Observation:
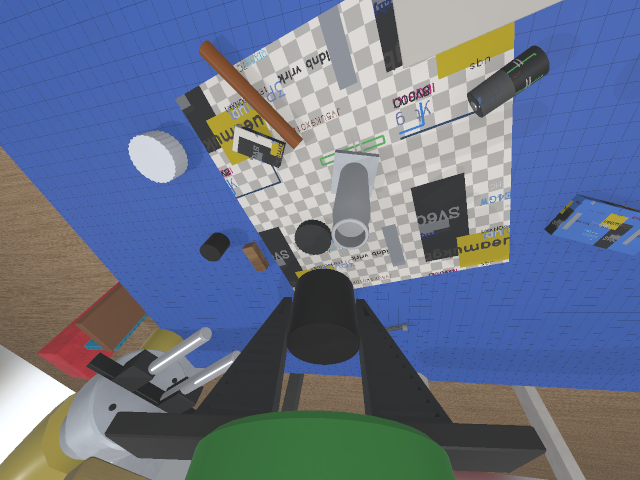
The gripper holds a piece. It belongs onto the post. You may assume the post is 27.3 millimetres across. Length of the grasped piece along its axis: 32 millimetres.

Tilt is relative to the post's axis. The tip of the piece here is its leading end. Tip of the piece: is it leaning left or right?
Left.

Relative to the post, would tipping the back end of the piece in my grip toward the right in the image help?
No

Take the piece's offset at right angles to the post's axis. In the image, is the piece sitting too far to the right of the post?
No

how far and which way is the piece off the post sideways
12 mm left

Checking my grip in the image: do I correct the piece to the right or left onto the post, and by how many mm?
Right, 12 mm

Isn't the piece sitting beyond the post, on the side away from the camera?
No

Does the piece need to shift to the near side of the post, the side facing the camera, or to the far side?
far

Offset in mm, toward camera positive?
2 mm
